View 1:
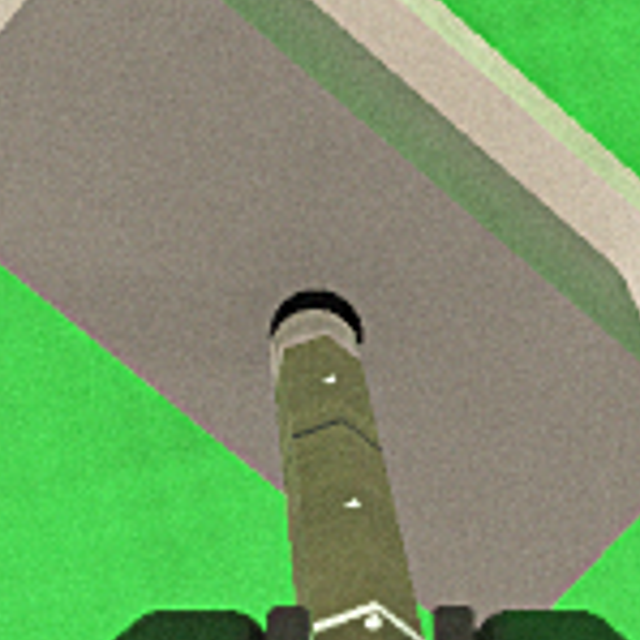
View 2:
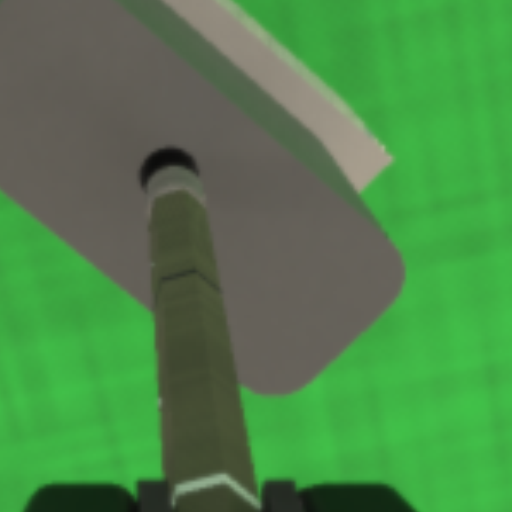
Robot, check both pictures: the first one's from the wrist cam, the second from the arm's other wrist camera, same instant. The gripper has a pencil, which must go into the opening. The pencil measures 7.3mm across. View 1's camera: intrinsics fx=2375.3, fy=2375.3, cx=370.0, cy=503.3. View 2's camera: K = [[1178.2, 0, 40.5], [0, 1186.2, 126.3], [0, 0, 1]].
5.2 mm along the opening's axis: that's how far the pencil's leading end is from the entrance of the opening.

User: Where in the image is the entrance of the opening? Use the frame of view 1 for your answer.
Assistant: (316, 334)

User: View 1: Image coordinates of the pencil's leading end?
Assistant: (313, 349)

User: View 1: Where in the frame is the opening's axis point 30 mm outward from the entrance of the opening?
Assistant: (307, 440)

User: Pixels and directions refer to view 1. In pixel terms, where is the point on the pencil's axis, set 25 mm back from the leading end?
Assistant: (328, 439)

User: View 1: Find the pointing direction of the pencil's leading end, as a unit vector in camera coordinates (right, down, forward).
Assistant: [-0.06, -0.32, 0.94]

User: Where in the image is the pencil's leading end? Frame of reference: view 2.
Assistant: (173, 190)

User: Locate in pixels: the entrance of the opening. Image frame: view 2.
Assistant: (169, 175)

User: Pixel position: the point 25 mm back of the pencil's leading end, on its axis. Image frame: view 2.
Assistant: (183, 273)

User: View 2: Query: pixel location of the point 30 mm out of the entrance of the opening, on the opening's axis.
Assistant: (197, 272)

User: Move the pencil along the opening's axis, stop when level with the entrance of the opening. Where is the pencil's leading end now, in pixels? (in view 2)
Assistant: (169, 176)

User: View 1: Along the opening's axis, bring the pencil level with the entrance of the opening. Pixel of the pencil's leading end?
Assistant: (315, 333)

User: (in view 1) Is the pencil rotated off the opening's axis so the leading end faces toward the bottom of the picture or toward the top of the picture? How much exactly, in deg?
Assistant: 0°

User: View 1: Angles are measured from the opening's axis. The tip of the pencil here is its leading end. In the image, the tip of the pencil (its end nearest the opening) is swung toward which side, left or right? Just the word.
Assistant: left

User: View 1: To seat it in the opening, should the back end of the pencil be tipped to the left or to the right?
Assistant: left
